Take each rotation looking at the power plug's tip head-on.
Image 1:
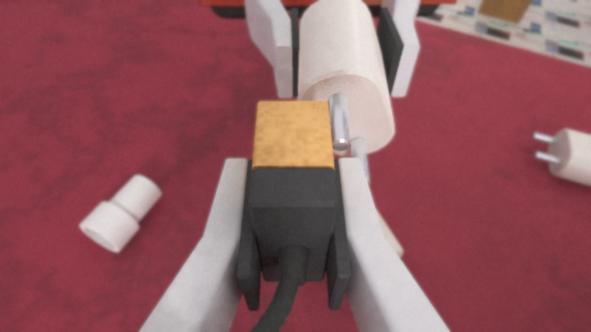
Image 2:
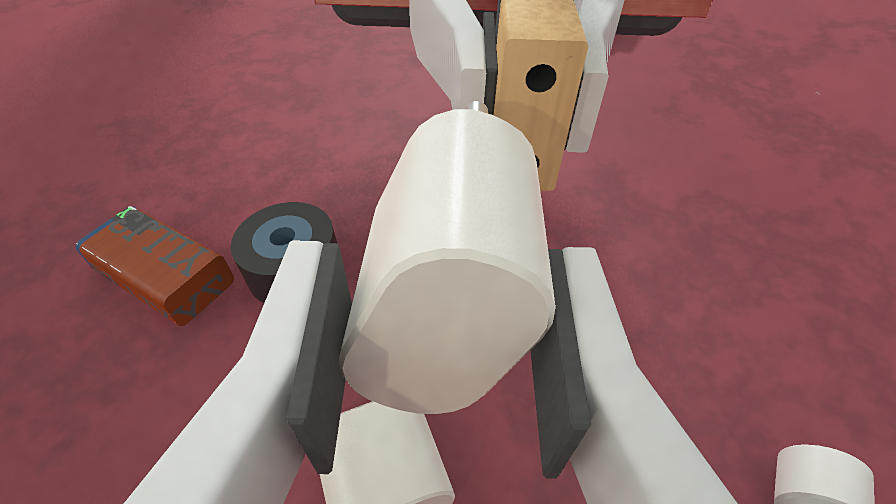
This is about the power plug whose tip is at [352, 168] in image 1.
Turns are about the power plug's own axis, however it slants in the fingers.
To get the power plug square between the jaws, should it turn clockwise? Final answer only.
yes
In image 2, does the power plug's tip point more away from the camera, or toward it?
away
